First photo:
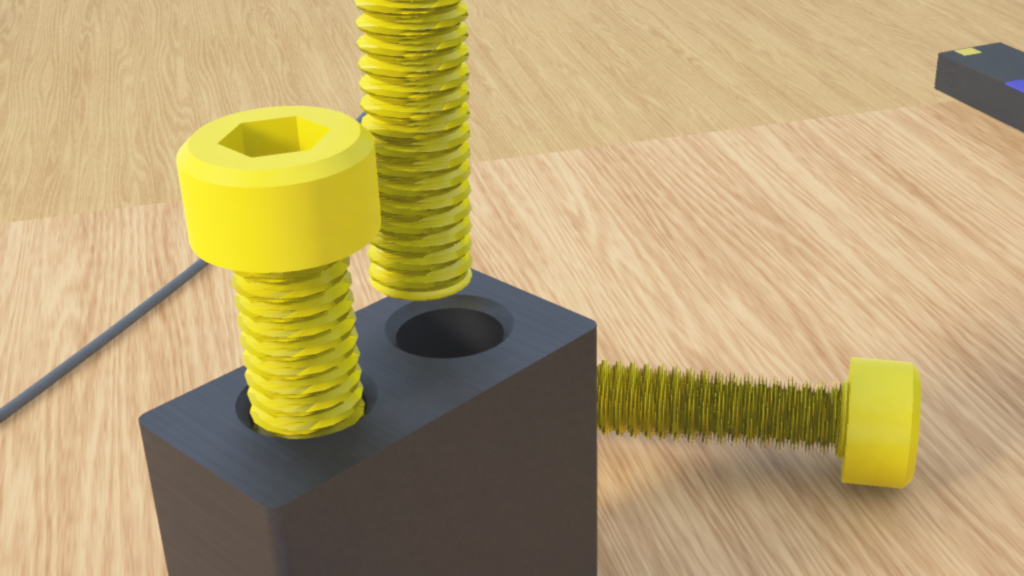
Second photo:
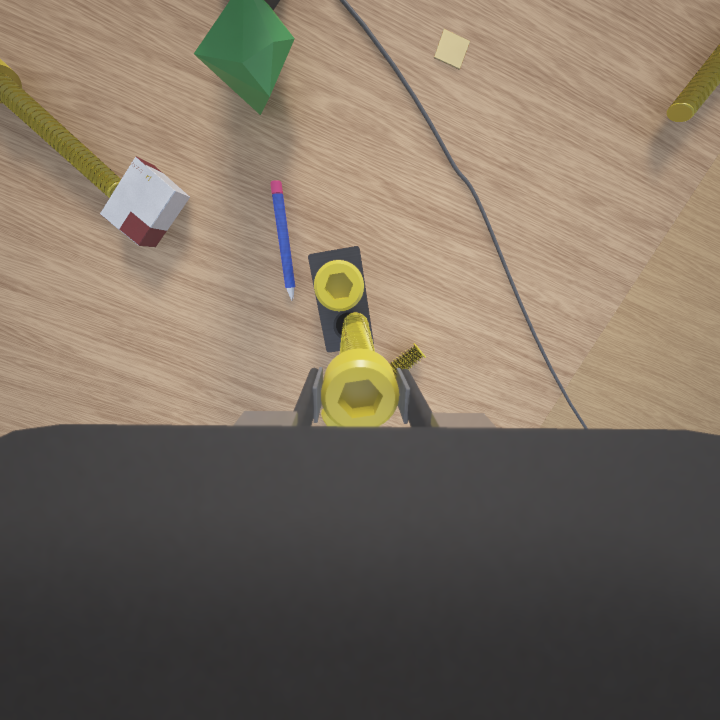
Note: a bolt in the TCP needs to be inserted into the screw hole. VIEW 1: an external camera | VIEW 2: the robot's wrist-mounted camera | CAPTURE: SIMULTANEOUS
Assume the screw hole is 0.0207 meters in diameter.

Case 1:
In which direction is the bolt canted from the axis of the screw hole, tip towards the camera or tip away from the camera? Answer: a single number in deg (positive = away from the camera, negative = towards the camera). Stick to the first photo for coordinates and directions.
-1.4

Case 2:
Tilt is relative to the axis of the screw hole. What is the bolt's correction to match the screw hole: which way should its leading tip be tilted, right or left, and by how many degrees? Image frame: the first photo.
Right, 2.1 degrees

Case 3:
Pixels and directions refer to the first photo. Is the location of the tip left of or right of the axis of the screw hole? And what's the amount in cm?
0.48 cm left

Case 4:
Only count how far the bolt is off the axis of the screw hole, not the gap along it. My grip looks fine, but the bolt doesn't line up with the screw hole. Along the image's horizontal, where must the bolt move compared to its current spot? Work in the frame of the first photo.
To the right of it.

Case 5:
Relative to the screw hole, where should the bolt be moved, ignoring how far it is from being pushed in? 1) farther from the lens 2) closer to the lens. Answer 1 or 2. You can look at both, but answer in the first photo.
2

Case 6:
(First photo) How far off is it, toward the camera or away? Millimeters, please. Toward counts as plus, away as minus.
-3.2 mm
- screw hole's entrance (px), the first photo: [449, 325]
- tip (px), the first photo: [420, 279]
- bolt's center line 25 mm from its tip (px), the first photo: [416, 155]
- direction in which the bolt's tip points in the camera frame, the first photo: [0.00, 0.89, 0.45]
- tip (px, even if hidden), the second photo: [355, 324]
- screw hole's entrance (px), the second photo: [348, 325]
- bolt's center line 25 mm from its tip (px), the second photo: [356, 333]
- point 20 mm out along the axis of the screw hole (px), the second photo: [348, 331]
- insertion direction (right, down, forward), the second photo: [-0.01, -0.30, 0.96]
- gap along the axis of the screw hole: 0.85 cm
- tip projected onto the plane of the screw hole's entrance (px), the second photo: [355, 322]
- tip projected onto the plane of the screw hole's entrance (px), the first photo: [423, 318]

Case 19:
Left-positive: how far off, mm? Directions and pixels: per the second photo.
-5.3 mm

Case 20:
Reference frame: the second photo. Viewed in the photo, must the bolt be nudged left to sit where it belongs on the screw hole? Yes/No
Yes
